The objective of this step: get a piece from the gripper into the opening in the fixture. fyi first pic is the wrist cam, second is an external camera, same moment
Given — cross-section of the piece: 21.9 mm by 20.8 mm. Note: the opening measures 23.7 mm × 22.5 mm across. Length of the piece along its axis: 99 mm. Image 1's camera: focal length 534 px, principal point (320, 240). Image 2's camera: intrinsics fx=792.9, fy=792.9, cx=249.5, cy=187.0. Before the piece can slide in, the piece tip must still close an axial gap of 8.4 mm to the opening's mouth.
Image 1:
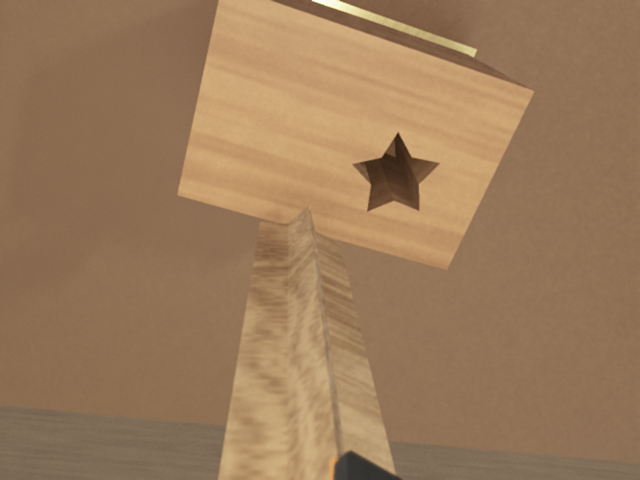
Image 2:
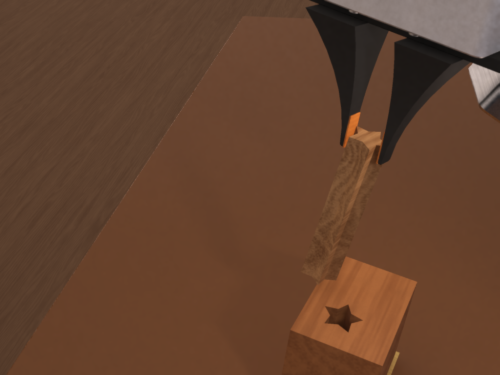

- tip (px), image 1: (296, 244)
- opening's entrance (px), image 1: (395, 177)
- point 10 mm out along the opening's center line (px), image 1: (401, 191)
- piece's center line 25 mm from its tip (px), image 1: (297, 285)
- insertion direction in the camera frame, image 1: [-0.02, -0.45, 0.89]
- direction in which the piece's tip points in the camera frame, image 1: [-0.05, -0.35, 0.93]
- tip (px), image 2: (318, 272)
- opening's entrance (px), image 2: (341, 317)
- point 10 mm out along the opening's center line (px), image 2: (344, 304)
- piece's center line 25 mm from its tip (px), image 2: (330, 241)
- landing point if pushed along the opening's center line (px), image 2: (316, 282)
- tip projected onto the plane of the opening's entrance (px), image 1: (297, 230)
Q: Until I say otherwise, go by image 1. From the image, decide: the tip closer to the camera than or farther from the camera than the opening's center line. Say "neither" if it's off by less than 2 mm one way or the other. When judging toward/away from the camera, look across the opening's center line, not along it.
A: farther
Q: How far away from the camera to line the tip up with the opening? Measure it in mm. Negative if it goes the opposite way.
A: -11.5
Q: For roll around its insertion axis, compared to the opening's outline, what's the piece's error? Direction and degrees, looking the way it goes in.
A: Clockwise 17°
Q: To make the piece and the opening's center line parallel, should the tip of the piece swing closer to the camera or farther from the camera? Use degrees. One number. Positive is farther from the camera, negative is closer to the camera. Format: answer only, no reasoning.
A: -6
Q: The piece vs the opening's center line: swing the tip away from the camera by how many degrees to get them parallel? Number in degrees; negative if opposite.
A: -6
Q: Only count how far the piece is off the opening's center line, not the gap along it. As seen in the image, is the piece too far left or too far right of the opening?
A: Too far left
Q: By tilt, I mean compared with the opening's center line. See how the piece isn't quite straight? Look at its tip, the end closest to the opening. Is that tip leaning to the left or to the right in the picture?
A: Left
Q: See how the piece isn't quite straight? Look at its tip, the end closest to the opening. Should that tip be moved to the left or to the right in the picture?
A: Right
